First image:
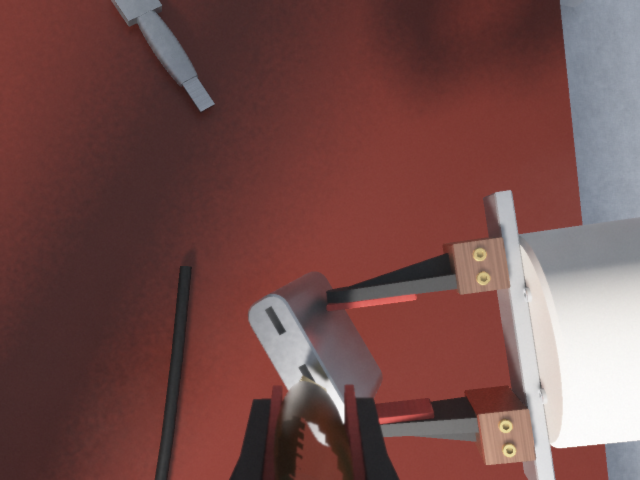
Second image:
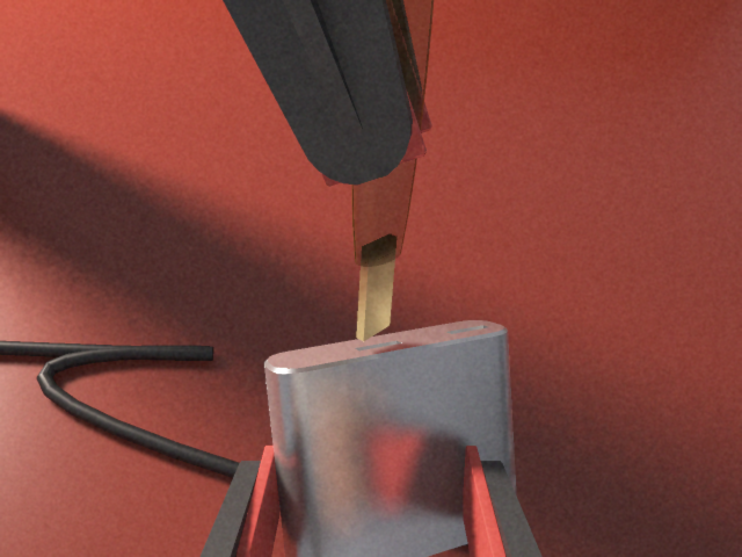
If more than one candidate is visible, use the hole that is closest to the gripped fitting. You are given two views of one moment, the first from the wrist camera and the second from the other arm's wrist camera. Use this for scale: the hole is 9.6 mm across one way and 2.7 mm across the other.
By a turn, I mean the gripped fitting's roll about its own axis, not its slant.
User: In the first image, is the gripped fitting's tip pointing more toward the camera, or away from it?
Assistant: Away

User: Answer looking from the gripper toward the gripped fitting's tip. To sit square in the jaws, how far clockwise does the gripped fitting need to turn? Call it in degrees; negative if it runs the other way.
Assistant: -30
